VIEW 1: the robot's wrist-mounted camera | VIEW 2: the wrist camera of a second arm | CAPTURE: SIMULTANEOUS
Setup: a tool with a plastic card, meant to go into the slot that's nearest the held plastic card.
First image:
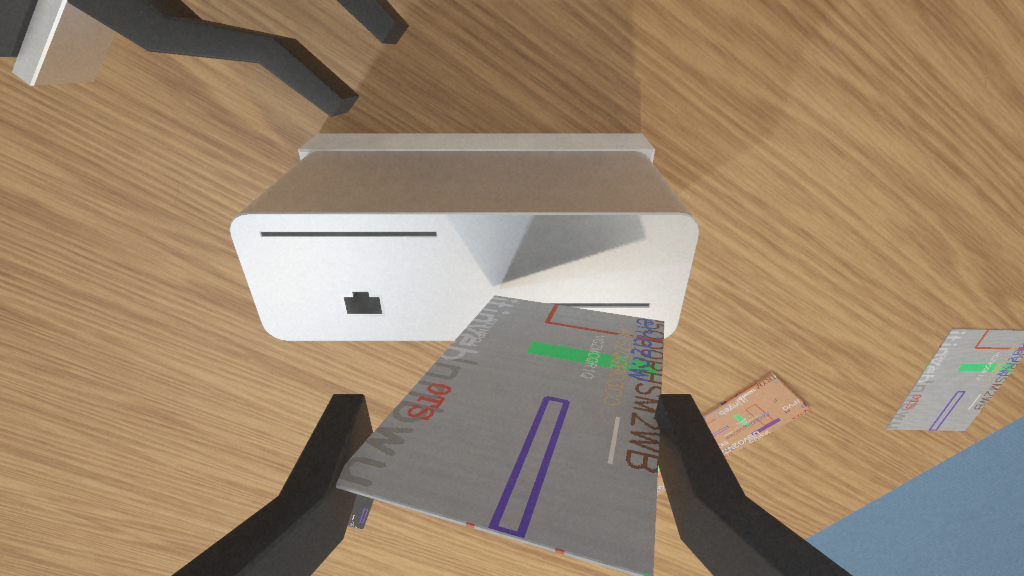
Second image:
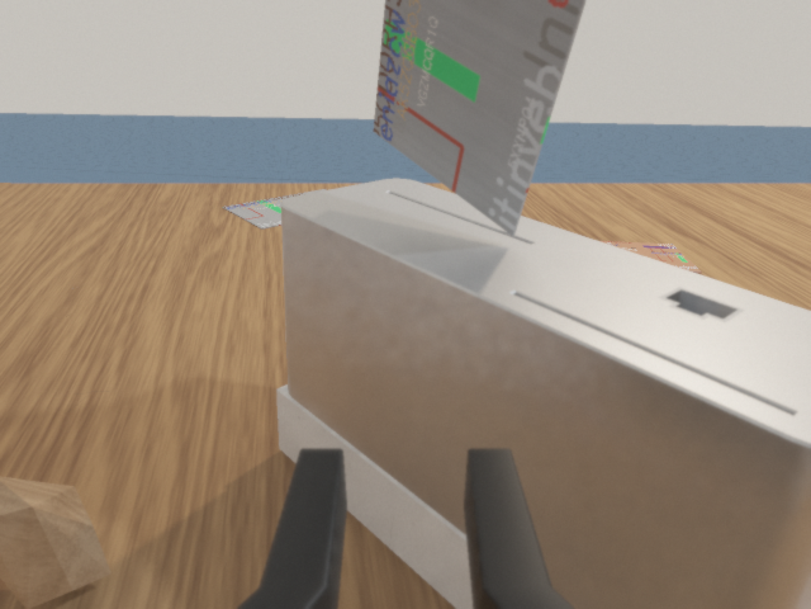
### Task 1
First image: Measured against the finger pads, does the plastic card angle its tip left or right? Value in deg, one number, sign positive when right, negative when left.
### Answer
+17
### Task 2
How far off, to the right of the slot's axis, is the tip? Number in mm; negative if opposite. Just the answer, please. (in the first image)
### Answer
+1.7
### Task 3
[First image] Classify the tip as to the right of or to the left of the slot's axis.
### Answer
right
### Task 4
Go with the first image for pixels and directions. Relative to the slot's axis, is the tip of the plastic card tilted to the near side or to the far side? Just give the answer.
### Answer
far side
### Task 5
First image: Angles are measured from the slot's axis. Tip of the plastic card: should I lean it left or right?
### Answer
Left.
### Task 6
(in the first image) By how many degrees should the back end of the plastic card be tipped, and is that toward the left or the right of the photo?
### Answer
15°, toward the right.
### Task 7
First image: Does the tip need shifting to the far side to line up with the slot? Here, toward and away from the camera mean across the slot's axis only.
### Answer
yes
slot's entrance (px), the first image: (569, 305)
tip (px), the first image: (575, 308)
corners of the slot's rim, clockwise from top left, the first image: (492, 303), (646, 304), (646, 307), (492, 307)
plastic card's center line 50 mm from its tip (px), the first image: (534, 398)
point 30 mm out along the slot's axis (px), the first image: (580, 365)
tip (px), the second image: (438, 180)
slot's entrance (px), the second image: (453, 214)
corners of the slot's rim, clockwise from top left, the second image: (388, 192), (392, 191), (530, 241), (527, 242)
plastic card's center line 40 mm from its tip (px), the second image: (466, 28)
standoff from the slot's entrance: 10.5 mm
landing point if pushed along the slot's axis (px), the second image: (436, 218)
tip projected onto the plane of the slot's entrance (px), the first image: (572, 290)
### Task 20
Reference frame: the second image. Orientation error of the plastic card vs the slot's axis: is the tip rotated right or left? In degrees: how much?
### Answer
left, 6 degrees
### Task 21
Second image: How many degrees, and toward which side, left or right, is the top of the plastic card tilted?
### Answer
6 degrees, right
